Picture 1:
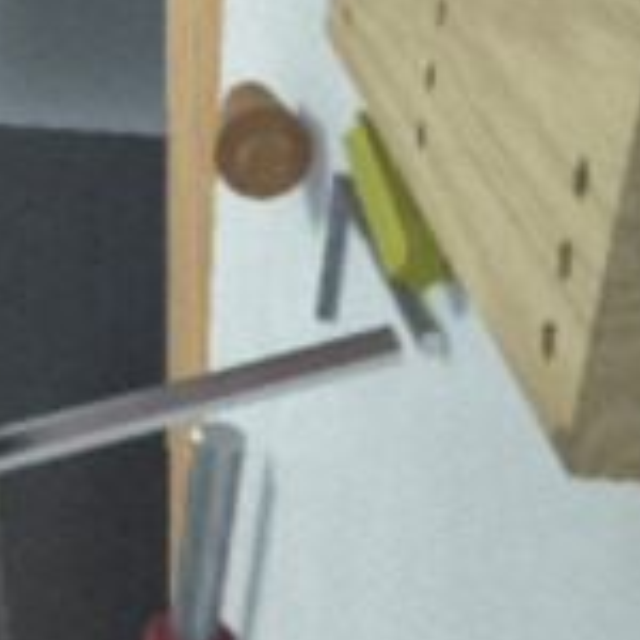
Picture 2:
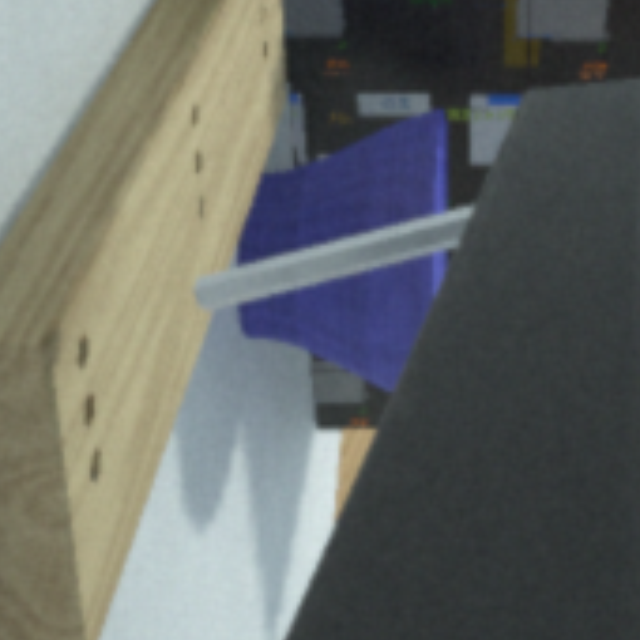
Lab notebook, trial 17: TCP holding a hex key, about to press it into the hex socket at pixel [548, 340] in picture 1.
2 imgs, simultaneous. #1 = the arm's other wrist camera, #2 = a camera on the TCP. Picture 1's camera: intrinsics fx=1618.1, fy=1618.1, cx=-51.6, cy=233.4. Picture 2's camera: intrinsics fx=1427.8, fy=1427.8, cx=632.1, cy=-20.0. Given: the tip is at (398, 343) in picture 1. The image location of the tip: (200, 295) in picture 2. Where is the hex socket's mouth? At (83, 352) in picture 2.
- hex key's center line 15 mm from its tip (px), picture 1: (208, 394)
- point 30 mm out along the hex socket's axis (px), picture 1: (138, 310)
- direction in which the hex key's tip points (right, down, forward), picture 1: [0.96, -0.27, -0.10]
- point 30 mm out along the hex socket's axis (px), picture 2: (418, 349)
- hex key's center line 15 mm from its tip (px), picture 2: (351, 255)
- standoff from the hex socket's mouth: 10 mm
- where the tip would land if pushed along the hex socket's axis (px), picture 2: (93, 295)
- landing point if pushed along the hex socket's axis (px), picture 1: (526, 352)
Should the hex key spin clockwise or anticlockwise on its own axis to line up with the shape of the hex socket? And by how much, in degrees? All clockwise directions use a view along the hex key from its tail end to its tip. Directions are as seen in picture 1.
6° clockwise
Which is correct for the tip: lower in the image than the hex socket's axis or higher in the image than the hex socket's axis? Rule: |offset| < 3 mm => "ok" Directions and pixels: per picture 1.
ok
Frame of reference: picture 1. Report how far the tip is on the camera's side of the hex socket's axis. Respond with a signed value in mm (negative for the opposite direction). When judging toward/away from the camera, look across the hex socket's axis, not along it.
-5
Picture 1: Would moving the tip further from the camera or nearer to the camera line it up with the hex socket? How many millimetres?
5 mm nearer
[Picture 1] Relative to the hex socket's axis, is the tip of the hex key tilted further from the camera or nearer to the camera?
nearer
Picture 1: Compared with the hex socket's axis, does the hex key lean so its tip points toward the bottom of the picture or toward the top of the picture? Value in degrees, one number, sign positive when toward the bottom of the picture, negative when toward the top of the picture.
-19
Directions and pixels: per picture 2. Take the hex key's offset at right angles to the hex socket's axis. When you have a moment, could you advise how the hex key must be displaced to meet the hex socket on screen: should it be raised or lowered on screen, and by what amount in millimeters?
Lowered, 5 mm
